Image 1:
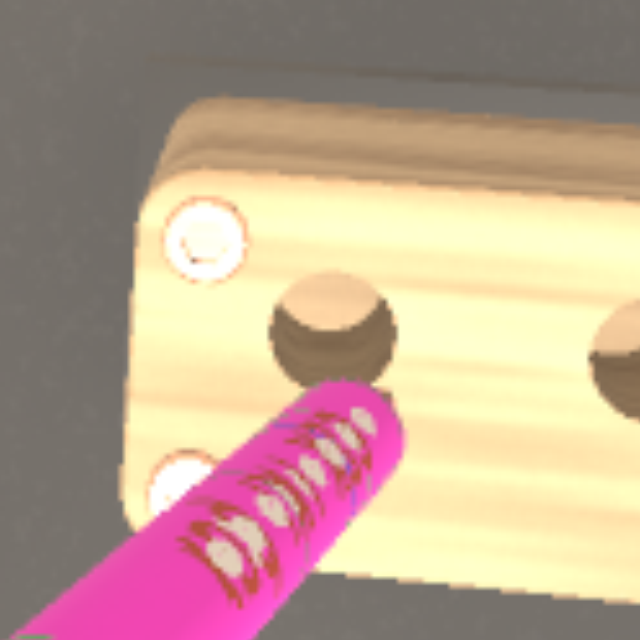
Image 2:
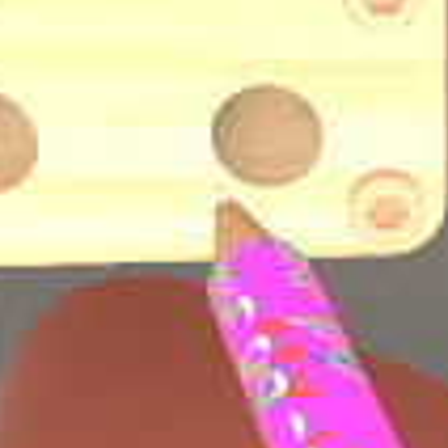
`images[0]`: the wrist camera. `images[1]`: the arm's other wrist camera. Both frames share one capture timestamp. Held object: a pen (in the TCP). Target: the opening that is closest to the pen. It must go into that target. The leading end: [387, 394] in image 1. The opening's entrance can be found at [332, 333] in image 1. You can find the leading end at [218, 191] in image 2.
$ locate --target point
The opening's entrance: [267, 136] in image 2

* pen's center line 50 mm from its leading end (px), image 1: [228, 552]
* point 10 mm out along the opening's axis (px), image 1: [335, 360]
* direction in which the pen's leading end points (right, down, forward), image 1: [0.37, -0.02, 0.93]
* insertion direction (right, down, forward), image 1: [0.17, -0.05, 0.98]
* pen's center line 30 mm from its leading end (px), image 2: [301, 377]
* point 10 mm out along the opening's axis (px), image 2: [267, 184]
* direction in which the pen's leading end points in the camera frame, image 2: [-0.35, -0.52, 0.78]
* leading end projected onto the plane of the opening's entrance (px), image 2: [222, 123]
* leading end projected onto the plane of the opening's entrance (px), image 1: [381, 355]

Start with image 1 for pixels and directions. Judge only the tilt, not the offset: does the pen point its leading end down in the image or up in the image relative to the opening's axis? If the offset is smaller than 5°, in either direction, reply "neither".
neither

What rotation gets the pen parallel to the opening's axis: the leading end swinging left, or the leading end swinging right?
left

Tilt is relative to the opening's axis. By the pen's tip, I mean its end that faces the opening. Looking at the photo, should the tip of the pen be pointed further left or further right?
It should be pointed further left.

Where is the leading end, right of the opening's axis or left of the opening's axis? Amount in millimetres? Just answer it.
right, 4 mm

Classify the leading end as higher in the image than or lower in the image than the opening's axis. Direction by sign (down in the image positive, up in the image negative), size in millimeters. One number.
+2

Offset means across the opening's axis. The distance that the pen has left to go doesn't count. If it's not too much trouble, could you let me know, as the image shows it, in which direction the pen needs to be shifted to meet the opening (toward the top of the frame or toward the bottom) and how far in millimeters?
Toward the top of the frame, 2 mm

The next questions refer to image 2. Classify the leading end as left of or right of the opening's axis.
left
